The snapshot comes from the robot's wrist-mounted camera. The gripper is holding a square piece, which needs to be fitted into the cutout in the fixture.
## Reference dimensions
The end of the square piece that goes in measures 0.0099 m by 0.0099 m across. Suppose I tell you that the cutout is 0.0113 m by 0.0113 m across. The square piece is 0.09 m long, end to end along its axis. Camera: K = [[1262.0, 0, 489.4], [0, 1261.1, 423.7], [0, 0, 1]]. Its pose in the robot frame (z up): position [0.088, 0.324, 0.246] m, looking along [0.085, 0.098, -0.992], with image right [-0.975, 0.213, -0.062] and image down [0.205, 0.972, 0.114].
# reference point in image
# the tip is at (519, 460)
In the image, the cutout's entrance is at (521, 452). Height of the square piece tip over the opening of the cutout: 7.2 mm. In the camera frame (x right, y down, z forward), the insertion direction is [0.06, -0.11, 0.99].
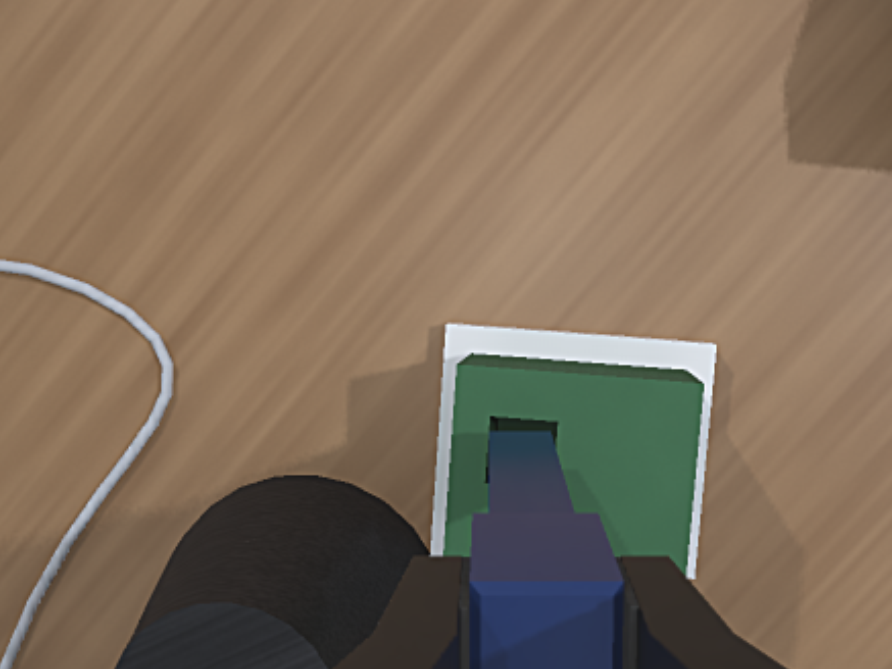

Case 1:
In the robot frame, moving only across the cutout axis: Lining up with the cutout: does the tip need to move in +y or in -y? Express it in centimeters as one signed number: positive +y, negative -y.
0.0
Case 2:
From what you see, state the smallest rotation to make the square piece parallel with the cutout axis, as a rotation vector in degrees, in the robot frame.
[4, 3, 0]
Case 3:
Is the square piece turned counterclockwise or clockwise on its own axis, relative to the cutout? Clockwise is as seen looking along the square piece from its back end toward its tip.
Counterclockwise
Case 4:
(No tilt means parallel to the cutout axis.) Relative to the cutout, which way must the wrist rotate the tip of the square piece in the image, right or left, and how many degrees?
Right, 3.8 degrees
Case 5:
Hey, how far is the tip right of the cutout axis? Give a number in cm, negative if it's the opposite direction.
0.0
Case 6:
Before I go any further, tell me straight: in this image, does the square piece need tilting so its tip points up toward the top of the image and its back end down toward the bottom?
No
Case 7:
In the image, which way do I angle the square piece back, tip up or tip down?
Tip down
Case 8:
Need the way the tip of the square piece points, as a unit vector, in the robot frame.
[0.05, -0.07, -1.00]
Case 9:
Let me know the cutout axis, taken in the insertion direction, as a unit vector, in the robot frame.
[0.00, 0.00, -1.00]
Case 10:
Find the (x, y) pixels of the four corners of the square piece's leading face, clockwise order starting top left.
(488, 430), (550, 430), (550, 491), (488, 491)
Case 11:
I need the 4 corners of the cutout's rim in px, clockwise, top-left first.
(490, 416), (558, 421), (552, 488), (485, 483)
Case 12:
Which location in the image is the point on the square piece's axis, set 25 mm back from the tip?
(524, 496)
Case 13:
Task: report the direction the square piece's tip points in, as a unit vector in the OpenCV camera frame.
[0.00, -0.17, 0.99]
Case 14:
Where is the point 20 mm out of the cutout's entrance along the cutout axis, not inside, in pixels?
(516, 470)
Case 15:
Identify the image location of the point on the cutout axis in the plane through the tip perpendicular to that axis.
(519, 458)
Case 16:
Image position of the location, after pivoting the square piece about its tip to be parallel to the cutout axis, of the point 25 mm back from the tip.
(512, 486)
